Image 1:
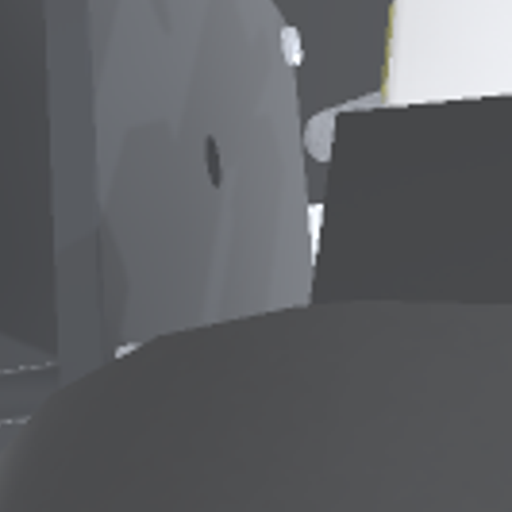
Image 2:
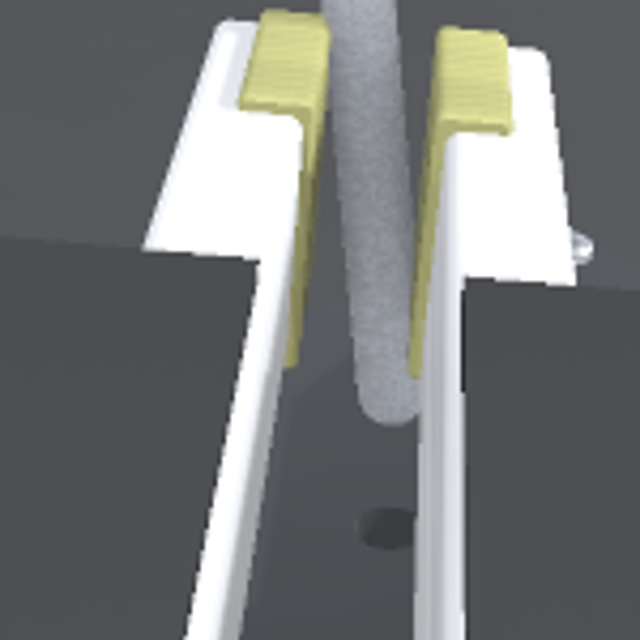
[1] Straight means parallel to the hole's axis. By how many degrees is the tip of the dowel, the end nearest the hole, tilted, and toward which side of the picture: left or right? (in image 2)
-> 8° to the right

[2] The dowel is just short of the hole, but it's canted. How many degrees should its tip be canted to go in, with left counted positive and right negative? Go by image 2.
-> +8°

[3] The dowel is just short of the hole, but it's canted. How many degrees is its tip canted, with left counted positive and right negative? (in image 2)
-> -8°

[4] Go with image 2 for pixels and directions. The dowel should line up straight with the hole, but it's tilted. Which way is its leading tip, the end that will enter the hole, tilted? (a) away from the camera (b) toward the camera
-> b
